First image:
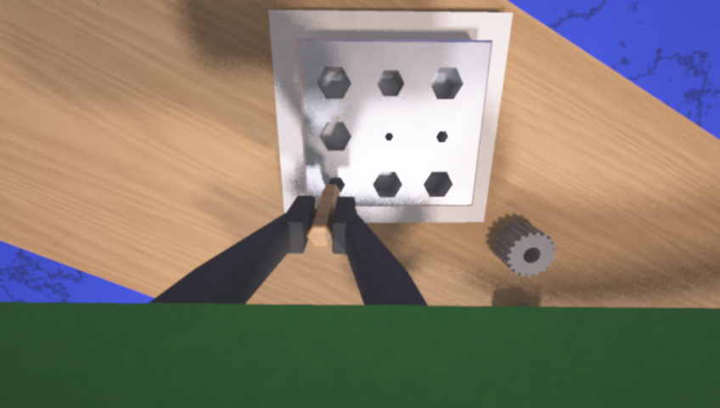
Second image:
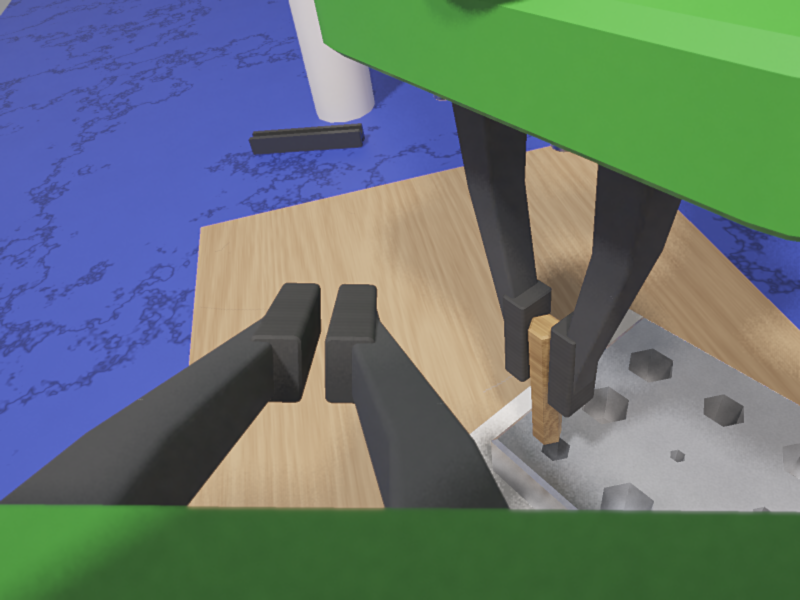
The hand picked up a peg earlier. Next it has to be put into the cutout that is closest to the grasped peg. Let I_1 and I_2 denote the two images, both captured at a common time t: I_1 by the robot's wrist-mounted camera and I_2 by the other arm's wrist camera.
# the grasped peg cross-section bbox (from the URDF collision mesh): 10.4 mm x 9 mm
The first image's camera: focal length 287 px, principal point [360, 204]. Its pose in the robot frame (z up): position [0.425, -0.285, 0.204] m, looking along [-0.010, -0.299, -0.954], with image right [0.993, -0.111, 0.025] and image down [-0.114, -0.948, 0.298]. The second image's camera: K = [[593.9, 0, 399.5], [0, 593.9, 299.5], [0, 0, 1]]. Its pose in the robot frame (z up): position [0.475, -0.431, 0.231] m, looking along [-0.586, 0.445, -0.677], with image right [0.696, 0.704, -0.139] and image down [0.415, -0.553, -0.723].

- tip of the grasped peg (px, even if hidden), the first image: [331, 191]
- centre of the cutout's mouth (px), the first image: [336, 184]
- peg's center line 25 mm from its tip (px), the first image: [327, 206]
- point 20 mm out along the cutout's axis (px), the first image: [334, 193]
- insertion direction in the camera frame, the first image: [-0.02, -0.30, 0.95]
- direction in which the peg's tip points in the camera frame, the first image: [-0.02, -0.34, 0.94]
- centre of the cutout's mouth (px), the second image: [555, 448]
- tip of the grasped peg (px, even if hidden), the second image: [547, 433]
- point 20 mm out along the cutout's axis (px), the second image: [557, 416]
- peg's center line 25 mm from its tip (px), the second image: [546, 391]
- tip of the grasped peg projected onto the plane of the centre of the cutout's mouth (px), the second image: [546, 446]
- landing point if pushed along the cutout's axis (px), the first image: [332, 187]
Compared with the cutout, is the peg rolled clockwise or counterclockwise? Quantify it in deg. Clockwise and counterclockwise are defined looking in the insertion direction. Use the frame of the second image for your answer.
clockwise, 1°
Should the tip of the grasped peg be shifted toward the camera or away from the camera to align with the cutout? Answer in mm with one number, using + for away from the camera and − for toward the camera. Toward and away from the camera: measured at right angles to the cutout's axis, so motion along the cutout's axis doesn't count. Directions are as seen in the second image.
0
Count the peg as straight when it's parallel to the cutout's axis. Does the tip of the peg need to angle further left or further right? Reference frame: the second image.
Further left
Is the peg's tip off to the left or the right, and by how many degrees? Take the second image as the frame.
The right, 2°
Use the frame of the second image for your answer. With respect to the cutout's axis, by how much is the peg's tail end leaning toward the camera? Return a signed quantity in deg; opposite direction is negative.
2
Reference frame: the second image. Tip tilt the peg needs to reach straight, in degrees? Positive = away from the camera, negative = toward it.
-2°
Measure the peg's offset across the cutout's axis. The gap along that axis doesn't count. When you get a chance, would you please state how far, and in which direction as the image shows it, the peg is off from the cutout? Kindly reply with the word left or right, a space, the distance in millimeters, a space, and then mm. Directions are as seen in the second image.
left 3 mm
